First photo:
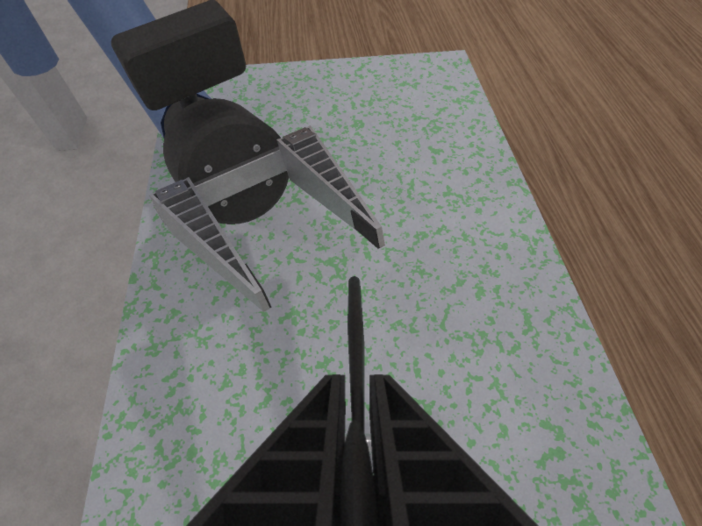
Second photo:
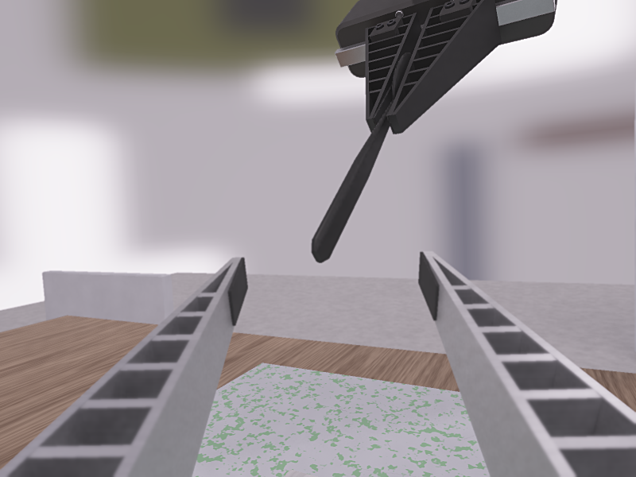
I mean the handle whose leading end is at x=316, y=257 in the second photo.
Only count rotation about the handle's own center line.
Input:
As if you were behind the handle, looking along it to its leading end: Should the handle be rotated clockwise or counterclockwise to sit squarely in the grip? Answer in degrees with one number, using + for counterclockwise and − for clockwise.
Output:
-5
